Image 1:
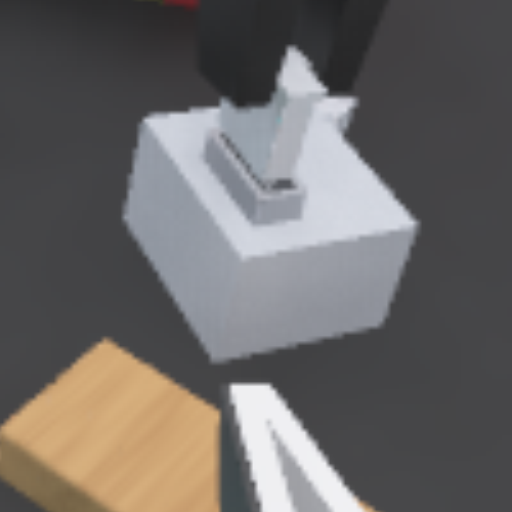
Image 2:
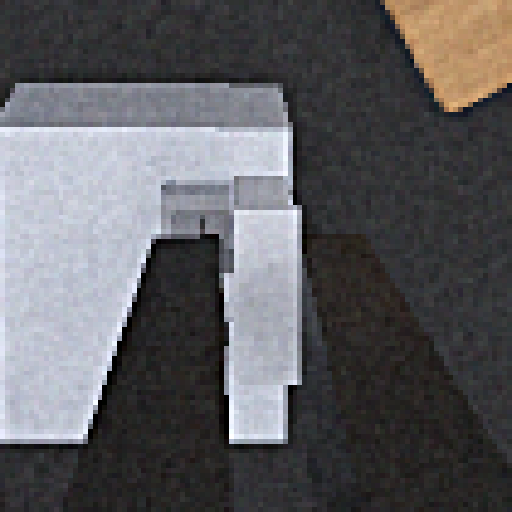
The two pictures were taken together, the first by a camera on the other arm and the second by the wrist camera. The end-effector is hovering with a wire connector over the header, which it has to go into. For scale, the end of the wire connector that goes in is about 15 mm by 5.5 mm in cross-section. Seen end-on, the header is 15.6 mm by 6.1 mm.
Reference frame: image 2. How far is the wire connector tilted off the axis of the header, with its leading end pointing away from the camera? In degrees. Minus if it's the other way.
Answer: +2.4
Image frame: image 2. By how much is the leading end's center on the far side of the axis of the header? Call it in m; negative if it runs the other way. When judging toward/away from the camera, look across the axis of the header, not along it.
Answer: -0.0057
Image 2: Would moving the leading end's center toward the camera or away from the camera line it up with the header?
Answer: Away
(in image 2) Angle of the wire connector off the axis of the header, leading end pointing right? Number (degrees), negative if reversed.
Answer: -0.3
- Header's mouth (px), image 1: [257, 160]
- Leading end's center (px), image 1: [253, 149]
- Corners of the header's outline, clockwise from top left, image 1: [218, 133], [251, 128], [298, 187], [263, 193]
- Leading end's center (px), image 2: [259, 246]
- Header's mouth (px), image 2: [202, 278]
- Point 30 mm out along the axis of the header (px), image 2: [202, 395]
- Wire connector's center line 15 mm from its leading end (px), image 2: [266, 292]
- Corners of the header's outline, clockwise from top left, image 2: [173, 208], [231, 208], [229, 347], [173, 347]
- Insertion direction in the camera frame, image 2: [-0.04, -0.17, 0.98]
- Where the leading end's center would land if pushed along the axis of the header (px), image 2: [256, 223]
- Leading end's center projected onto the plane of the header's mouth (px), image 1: [243, 189]
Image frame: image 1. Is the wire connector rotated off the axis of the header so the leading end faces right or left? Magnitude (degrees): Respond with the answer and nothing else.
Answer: Left, 1.3°
